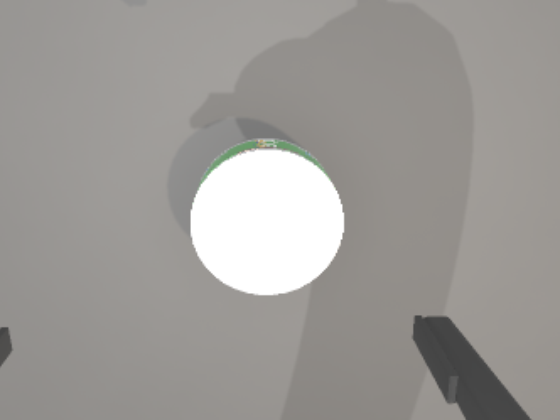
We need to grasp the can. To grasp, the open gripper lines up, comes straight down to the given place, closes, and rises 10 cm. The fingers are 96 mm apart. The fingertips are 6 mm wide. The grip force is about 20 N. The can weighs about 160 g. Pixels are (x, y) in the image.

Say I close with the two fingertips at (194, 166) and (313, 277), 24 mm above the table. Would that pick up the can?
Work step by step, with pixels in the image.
Way in: clear.
The fingers overlap it by 11 mm from their tips.
Width at the pads: 84 mm
Once gripped, the pads press on it about 5° from head-on.
Weight: about 160 g
Center of mass: (266, 215), 6 mm horizontally from the middle of where it's gripped
The pads can hold that.
Answer: Yes.
